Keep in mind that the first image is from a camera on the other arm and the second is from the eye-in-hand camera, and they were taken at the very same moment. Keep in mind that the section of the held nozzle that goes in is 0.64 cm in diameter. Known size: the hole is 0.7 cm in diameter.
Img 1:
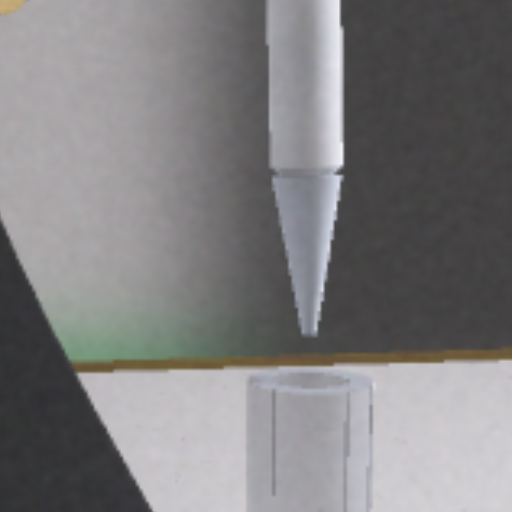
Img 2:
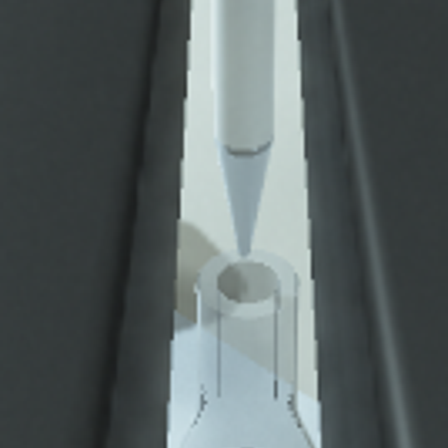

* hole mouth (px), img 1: [310, 380]
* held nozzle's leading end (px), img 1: [309, 334]
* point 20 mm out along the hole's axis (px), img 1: [311, 169]
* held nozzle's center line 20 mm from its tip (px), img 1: [305, 123]
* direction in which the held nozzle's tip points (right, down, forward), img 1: [0.04, 0.99, 0.10]
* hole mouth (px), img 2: [247, 281]
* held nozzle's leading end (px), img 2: [244, 253]
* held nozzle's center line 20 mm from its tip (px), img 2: [244, 98]
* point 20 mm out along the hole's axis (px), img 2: [248, 125]
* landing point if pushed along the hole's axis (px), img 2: [243, 285]
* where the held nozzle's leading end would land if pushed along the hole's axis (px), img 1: [308, 378]

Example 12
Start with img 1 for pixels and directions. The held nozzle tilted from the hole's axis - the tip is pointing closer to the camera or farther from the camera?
closer

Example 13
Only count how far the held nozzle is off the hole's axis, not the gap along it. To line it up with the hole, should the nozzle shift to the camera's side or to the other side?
the camera's side

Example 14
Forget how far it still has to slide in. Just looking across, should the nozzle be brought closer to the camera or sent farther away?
closer

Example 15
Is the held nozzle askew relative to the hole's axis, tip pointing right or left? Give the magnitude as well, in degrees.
1 deg right

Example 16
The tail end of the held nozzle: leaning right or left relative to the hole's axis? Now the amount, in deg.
1 deg left
